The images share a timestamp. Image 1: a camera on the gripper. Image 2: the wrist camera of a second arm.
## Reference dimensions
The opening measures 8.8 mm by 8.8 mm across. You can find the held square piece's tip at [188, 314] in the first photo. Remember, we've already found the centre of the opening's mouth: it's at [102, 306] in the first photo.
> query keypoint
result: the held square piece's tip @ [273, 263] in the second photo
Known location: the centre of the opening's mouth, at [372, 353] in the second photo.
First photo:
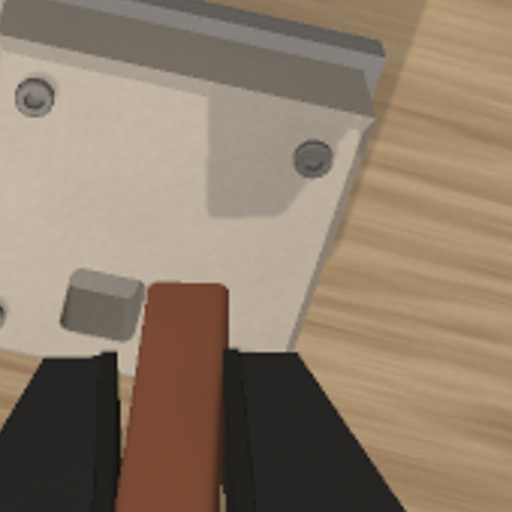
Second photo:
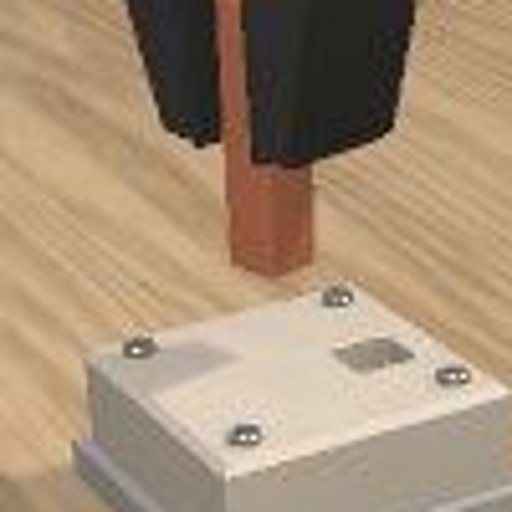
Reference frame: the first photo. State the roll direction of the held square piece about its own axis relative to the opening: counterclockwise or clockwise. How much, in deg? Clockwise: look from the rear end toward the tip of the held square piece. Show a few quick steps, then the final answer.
Across its tip, its midline runs from [153, 313] to [224, 314]
Matched to the opening, that would run from [154, 305] to [222, 322]
So it's rolled about 15° counterclockwise
Final answer: Counterclockwise, 15°
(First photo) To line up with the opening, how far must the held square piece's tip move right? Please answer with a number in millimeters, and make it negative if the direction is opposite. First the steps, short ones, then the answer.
Tip at [188, 314], opening at [102, 306]
Gap along the axis ≈ 12.3 mm
Pushed straight in, it lands at [188, 252]
Its miss has a component of 82.9 px right
Scale that way ≈ 8.8 px/mm
Offset = 82.9 / 8.8 = 9.4 mm
Final answer: -9.4
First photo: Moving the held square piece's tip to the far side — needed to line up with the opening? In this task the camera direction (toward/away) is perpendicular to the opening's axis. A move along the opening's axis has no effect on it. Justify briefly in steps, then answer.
The first photo: tip at [188, 314], opening at [102, 306]
The second photo: tip at [273, 263], opening at [372, 353]
Let g be the gap along the axis, d the offset away from the first photo's camera, and s the offset to the right in the first photo
s ≈ 9.4 mm
In the first photo it looks 0.0 mm out along the axis: 0.56 g + 0.83 d - 0.04 s = 0.0
In the second photo it looks 12.2 mm out along the axis: 0.91 g + 0.26 d + 0.32 s = 12.2
Solving: g = 12.4 mm, d = -7.9 mm
Final answer: Yes
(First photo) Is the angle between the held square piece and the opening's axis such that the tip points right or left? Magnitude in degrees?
Right, 3°
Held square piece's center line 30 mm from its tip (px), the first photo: [170, 505]
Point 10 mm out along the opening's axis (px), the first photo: [98, 357]
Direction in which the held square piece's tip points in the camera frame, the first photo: [0.11, -0.46, 0.88]
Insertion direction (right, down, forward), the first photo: [0.06, -0.48, 0.87]
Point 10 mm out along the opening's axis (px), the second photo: [369, 282]
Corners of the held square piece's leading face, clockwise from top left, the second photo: [231, 263], [275, 245], [314, 262], [270, 281]
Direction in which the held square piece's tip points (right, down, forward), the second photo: [-0.02, 0.90, 0.43]
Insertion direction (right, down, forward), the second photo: [0.01, 0.92, 0.38]
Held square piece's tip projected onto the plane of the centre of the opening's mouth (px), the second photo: [278, 351]
